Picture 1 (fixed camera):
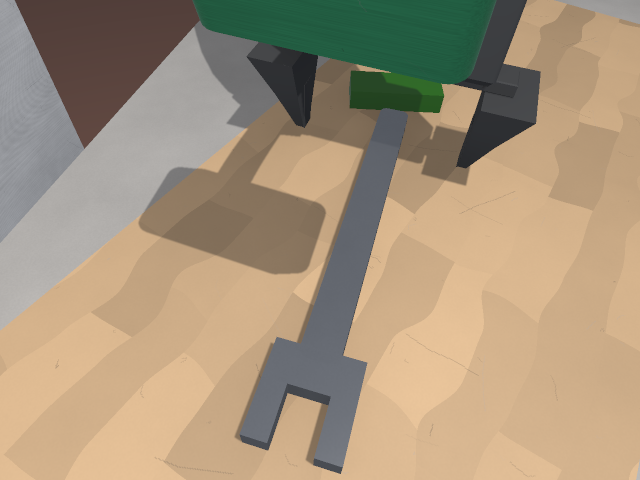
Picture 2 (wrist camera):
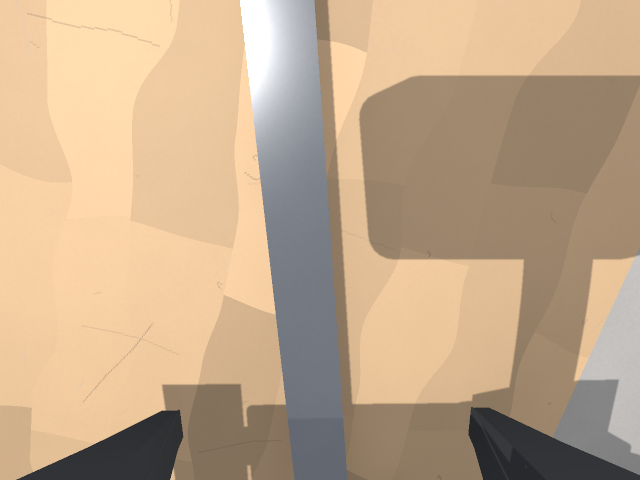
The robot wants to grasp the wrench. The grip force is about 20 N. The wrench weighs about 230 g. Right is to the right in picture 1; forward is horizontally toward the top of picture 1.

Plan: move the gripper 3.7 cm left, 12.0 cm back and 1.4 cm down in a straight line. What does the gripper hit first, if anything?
The table
